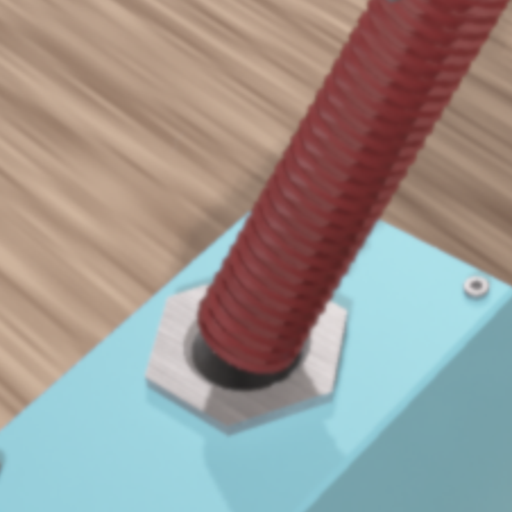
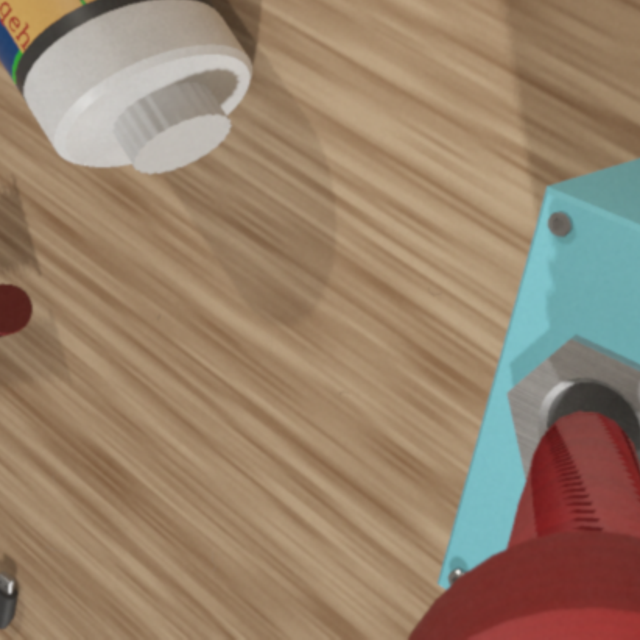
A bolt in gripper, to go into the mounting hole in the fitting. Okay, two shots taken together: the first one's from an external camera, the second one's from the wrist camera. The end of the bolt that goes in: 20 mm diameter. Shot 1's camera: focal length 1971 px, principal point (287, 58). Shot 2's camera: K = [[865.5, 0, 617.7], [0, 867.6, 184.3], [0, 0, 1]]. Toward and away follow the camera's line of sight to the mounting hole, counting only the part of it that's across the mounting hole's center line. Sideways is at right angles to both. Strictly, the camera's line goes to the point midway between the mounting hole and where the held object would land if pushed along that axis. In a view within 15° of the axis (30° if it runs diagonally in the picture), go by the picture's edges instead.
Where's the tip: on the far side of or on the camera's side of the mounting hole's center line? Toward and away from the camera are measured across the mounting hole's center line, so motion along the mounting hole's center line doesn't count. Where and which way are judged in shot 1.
camera's side
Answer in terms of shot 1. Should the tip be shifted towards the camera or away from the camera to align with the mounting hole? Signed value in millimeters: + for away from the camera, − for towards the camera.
3.4
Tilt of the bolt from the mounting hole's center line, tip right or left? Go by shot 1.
left
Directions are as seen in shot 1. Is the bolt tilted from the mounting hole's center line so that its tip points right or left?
left
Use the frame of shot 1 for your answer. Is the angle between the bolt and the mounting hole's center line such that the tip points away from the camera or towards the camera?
towards
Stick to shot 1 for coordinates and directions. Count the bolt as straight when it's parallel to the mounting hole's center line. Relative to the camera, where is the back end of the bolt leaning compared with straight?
Away from the camera
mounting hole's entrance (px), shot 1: (247, 342)
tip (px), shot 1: (245, 334)
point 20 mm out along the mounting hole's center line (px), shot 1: (238, 264)
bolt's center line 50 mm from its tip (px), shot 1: (366, 124)
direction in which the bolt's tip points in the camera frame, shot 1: [-0.41, 0.76, 0.51]
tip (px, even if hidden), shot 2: (585, 464)
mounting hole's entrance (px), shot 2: (590, 435)
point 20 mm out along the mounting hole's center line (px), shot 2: (543, 482)
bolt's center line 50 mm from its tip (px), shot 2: (585, 547)
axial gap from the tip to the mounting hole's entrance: 5.9 mm
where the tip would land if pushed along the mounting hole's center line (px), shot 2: (597, 451)
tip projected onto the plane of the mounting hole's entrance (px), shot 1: (247, 356)
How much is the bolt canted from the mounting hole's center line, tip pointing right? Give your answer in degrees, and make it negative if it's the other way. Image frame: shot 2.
-8
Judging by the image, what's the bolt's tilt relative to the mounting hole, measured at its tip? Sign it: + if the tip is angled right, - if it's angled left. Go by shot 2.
-8°
